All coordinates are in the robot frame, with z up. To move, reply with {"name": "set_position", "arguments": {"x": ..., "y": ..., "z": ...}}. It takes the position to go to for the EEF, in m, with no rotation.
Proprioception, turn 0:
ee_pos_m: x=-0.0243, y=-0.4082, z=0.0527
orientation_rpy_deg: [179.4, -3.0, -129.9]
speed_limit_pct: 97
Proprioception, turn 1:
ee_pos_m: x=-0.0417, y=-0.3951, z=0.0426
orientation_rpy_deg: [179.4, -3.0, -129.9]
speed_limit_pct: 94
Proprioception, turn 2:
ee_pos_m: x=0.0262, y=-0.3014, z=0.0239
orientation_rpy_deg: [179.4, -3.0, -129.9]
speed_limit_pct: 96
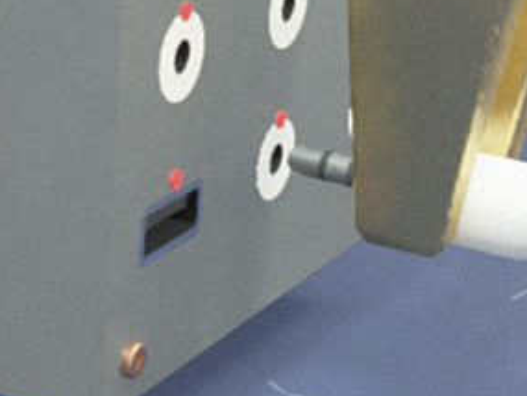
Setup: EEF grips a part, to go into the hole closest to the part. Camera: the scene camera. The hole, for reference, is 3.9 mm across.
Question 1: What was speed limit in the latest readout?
96%

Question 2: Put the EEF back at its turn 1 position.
{"name": "set_position", "arguments": {"x": -0.0417, "y": -0.3951, "z": 0.0426}}
